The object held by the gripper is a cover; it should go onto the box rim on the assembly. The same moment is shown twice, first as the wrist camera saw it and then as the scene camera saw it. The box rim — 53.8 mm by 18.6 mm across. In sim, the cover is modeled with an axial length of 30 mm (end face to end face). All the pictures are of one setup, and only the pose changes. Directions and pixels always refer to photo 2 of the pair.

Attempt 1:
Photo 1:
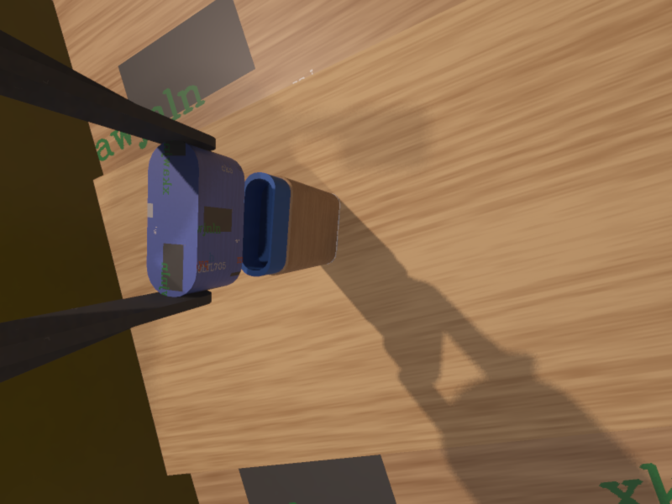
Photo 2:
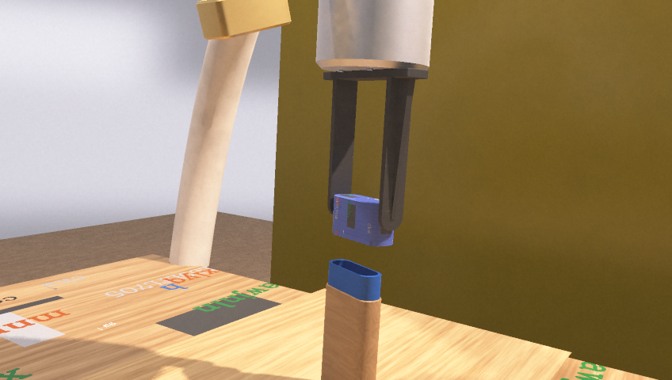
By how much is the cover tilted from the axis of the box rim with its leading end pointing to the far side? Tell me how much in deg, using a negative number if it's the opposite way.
0

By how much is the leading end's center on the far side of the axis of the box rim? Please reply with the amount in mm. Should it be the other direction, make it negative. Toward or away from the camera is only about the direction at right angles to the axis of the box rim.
3

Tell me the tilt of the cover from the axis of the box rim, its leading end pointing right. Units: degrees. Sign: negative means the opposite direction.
0

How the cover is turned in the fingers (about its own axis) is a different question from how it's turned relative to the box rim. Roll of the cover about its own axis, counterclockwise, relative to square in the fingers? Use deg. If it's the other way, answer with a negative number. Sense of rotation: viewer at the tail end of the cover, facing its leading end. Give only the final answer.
0

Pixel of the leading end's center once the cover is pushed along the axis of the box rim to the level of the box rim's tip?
(359, 267)

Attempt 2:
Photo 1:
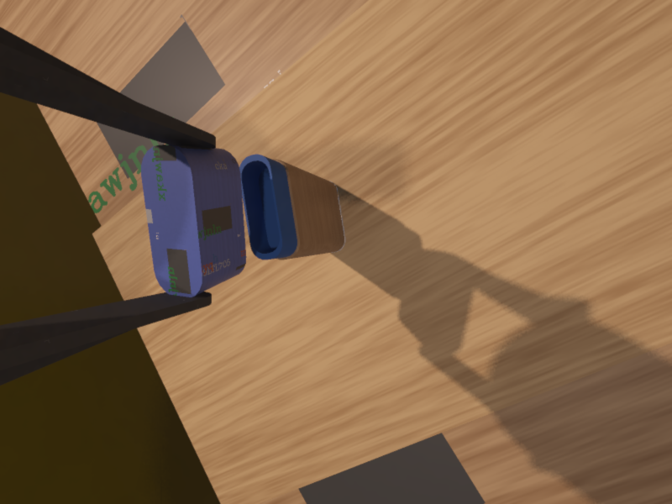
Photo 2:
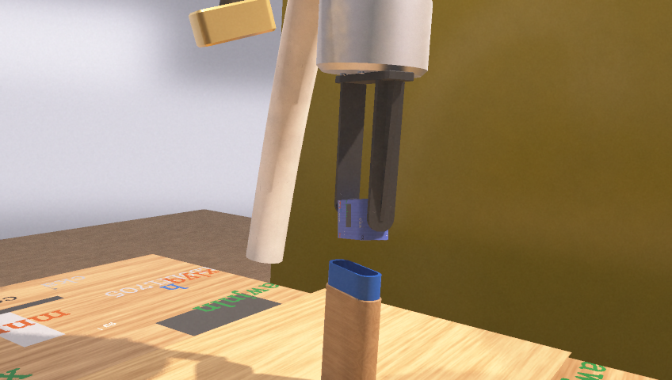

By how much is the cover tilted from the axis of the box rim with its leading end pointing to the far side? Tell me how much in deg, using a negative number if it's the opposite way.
-10

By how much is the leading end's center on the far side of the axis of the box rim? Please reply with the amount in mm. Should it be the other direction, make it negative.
8

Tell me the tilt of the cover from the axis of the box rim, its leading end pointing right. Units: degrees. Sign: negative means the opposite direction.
4

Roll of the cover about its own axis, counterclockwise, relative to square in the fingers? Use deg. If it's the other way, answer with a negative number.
0

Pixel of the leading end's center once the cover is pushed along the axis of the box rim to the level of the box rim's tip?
(360, 265)

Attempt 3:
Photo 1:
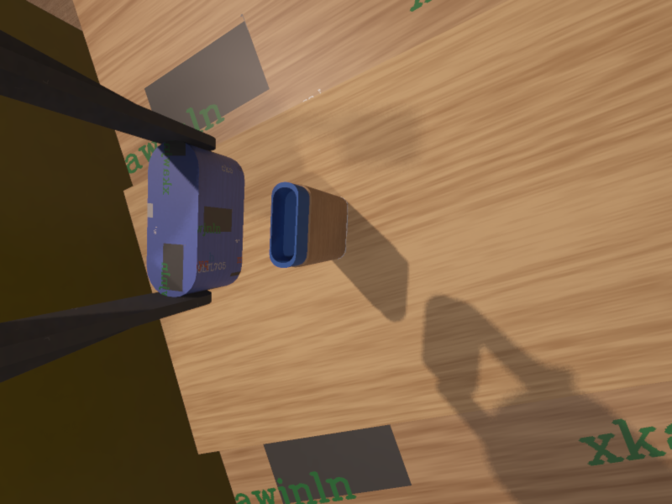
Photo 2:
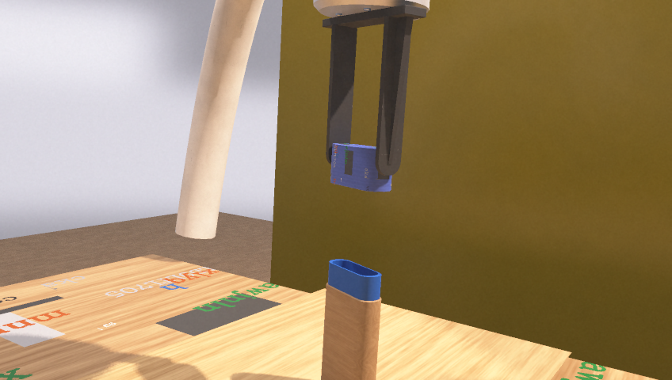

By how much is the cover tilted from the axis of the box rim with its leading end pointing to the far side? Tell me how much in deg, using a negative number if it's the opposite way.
0

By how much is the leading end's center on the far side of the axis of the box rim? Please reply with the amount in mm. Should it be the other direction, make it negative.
0

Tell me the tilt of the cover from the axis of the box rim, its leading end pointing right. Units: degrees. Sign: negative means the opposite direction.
0

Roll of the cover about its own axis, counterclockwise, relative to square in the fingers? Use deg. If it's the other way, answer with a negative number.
0

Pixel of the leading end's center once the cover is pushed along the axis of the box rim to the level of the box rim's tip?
(354, 267)

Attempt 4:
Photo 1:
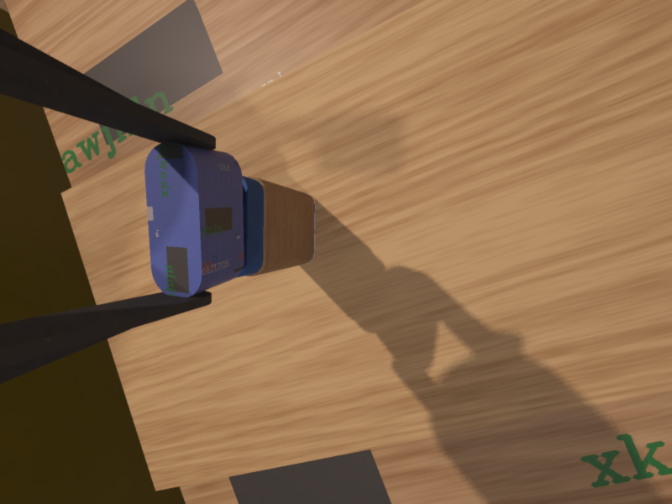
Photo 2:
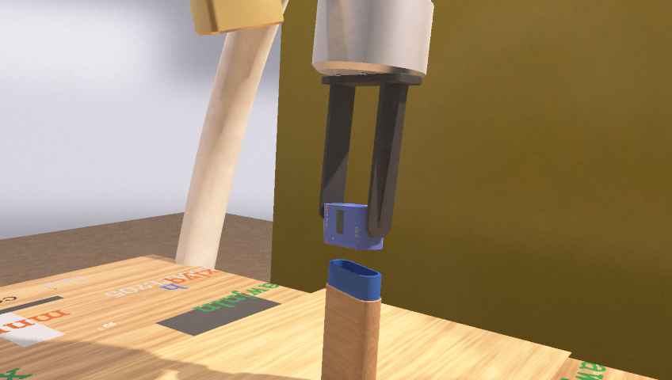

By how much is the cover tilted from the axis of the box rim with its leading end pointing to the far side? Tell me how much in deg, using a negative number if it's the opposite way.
-6

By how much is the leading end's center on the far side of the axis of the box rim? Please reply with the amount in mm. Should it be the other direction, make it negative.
-7

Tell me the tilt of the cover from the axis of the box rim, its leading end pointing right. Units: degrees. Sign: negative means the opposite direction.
2

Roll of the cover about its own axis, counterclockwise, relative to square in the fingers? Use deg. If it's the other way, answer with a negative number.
0

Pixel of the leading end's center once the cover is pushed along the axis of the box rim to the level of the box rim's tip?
(350, 269)

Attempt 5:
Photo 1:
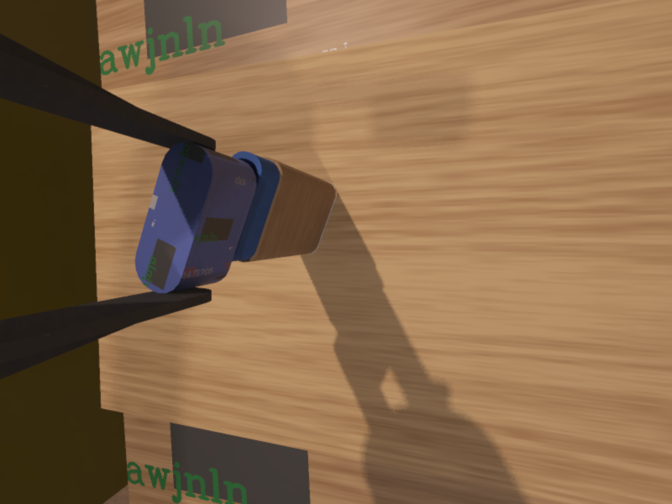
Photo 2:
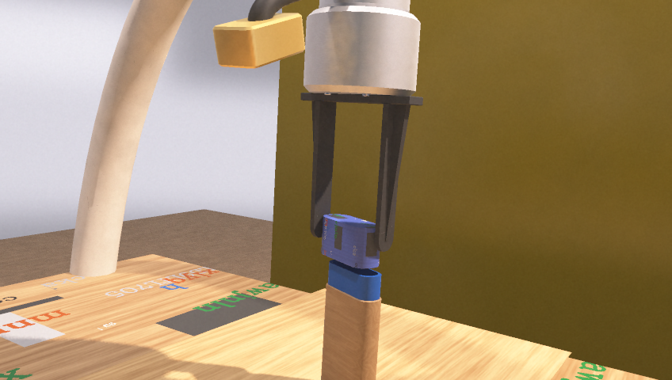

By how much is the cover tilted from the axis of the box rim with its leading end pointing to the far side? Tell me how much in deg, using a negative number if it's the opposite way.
0

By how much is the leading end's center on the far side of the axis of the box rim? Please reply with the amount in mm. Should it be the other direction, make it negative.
6

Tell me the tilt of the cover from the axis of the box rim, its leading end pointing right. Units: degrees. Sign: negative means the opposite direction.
0

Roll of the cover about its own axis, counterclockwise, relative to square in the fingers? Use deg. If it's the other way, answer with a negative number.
-19

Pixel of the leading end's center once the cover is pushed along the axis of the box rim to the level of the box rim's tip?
(348, 265)
